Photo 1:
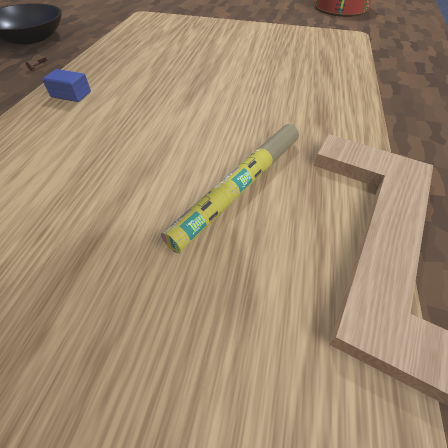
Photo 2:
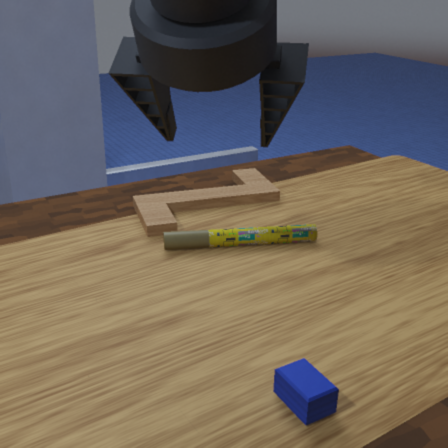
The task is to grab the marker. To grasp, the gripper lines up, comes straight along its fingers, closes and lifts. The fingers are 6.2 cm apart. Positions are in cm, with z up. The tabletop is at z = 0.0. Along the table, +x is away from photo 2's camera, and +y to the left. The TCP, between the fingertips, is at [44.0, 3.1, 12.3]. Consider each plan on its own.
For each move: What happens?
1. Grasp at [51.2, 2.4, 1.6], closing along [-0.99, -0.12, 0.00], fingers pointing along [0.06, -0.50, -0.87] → It slips out of the fingers as they lift.
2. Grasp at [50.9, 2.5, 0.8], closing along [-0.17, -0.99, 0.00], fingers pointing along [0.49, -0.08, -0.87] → A finger hits the marker on the way in.
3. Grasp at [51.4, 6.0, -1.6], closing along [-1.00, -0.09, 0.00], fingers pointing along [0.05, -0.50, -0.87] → A finger hits the Z-shaped part on the way in.
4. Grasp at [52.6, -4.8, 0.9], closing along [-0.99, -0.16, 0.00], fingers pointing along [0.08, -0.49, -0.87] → It's held firmly, and lifts cleanly.
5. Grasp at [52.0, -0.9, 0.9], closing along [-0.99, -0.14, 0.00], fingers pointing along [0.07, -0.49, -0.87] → It's held firmly, and lifts cleanly.
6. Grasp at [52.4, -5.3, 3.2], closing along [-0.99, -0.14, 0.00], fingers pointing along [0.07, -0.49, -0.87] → The fingers miss it, and close on air.
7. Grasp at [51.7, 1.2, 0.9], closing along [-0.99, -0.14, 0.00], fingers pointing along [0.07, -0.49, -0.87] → It's held firmly, and lifts cleanly.
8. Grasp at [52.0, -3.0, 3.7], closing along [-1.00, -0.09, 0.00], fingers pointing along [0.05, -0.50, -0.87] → The fingers miss it, and close on air.
